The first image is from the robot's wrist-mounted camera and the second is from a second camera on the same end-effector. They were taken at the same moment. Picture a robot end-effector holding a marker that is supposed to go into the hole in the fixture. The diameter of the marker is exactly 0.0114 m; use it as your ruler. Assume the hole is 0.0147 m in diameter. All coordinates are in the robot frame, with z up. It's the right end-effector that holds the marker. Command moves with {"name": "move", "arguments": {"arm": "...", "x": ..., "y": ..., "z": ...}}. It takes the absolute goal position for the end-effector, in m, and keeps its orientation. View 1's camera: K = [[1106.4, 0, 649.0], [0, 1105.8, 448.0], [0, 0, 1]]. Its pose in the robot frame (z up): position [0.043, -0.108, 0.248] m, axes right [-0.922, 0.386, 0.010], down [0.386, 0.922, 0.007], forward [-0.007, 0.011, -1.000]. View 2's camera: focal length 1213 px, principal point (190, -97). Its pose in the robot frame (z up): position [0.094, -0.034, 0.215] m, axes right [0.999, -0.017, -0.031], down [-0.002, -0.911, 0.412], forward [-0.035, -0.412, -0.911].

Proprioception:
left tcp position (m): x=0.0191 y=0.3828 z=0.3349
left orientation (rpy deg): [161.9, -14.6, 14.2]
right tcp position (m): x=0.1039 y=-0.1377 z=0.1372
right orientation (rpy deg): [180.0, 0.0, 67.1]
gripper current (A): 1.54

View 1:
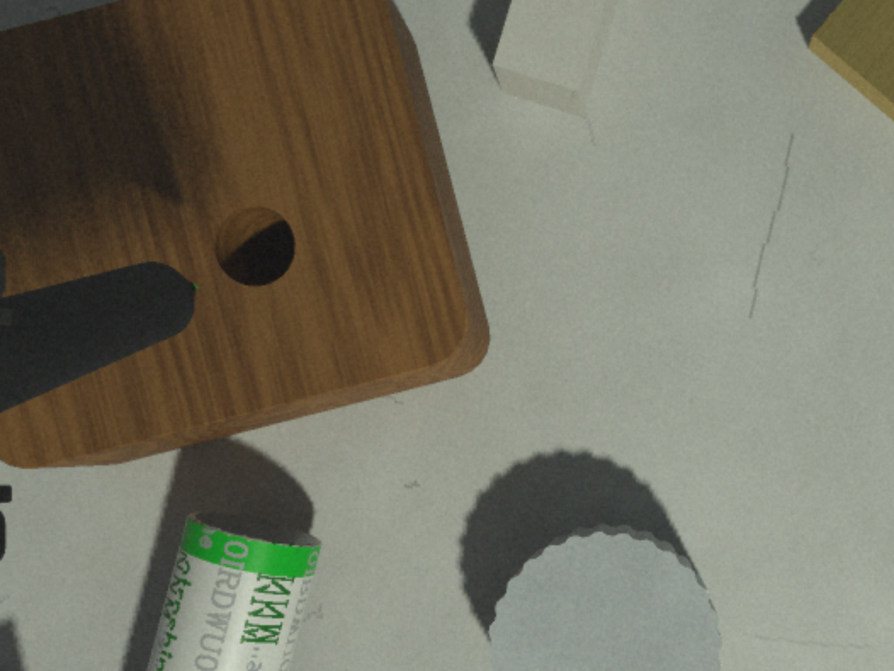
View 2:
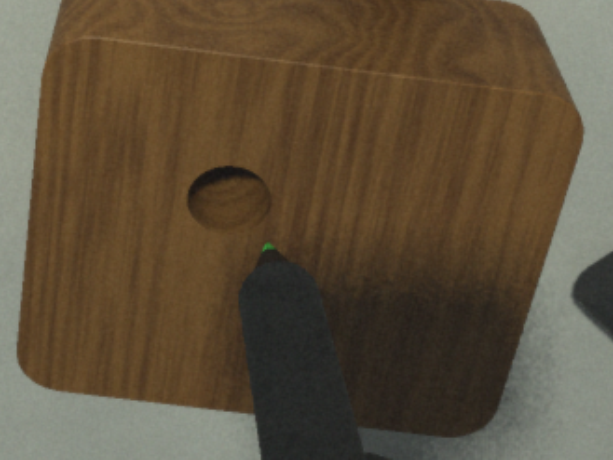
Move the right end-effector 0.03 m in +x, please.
{"name": "move", "arguments": {"arm": "right", "x": 0.1339, "y": -0.1377, "z": 0.1372}}
